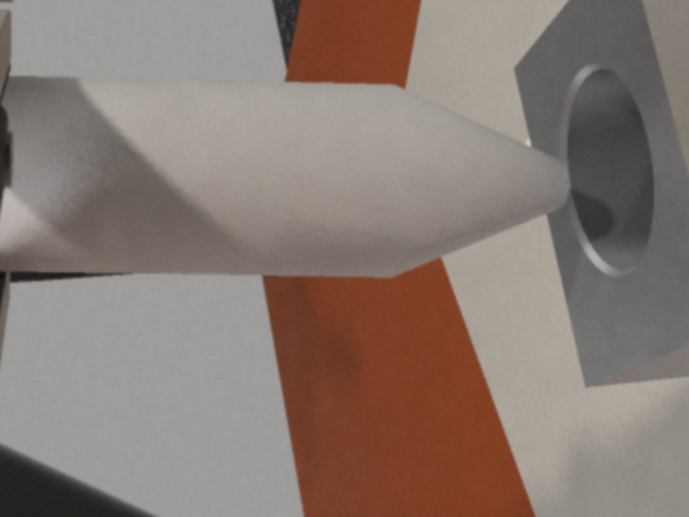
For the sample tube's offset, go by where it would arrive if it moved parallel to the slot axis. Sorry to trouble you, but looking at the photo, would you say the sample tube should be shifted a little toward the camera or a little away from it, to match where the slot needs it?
toward
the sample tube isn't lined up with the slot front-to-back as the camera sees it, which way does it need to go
forward, toward the camera
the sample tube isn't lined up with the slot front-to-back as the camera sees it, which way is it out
back, away from the camera
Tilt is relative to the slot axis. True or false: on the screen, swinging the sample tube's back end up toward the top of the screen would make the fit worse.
True
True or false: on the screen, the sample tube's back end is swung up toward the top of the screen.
True
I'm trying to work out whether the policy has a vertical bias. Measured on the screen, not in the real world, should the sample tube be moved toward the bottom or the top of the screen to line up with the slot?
Top
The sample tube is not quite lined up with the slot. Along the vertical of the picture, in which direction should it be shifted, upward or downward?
Upward
